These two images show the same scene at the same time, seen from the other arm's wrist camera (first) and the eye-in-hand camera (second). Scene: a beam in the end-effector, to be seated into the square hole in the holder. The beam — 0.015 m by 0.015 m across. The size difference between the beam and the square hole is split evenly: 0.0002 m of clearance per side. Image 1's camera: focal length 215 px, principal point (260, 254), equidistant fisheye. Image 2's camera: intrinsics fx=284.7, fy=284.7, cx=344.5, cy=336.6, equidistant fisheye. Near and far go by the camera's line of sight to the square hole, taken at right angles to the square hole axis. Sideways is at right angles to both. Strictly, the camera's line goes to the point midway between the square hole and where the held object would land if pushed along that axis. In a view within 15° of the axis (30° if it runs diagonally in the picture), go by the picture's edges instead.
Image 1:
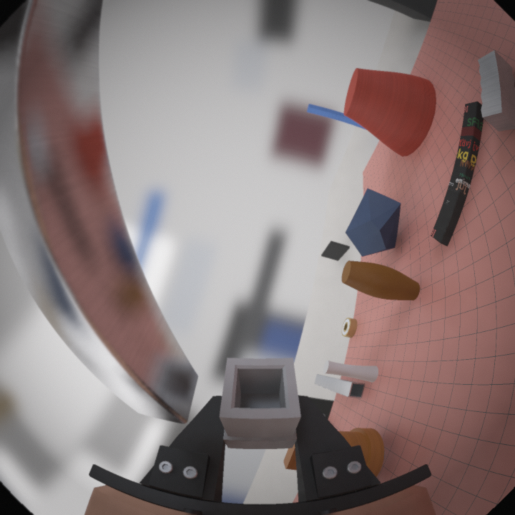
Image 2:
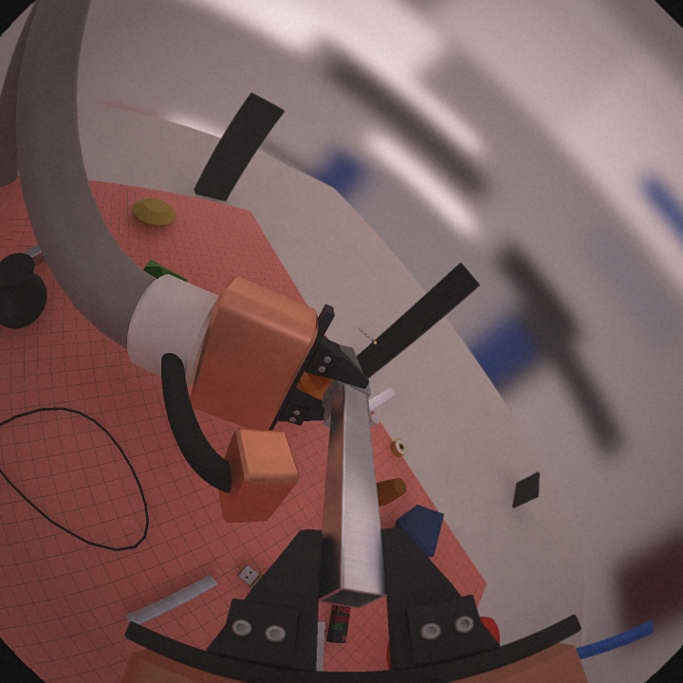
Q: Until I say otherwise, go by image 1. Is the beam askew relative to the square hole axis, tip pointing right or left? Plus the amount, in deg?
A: Right, 7 degrees

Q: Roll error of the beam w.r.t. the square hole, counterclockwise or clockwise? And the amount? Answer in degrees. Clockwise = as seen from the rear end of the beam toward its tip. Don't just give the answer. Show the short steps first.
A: Across its tip, its midline runs from (159, 418) to (174, 371)
Matched to the square hole, that would run from (160, 419) to (173, 371)
So it's rolled about 2° clockwise
So: Clockwise, 2 degrees

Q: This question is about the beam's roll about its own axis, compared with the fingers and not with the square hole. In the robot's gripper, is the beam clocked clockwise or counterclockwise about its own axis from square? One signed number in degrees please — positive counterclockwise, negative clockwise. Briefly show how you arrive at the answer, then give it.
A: Across its tip, its midline runs from (159, 418) to (174, 371)
Square in the fingers, that would run from (174, 418) to (161, 372)
So it's rolled about 32° clockwise
So: -32

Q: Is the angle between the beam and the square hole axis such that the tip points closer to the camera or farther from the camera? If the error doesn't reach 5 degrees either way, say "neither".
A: neither

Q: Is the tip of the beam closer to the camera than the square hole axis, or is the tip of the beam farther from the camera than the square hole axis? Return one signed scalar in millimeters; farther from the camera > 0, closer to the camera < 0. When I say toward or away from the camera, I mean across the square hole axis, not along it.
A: -1.7
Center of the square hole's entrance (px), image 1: (260, 386)
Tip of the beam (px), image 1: (167, 394)
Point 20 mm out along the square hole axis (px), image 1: (260, 347)
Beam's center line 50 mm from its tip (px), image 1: (52, 201)
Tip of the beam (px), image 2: (349, 399)
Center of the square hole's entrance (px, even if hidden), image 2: (346, 420)
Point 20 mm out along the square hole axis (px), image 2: (346, 441)
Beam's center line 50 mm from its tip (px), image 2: (349, 457)
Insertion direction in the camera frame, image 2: [-0.01, -0.43, 0.90]
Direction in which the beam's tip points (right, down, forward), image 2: [0.01, -0.31, 0.95]
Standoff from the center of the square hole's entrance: 11.2 mm
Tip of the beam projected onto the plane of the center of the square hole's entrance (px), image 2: (348, 388)
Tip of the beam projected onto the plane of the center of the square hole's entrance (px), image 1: (178, 411)
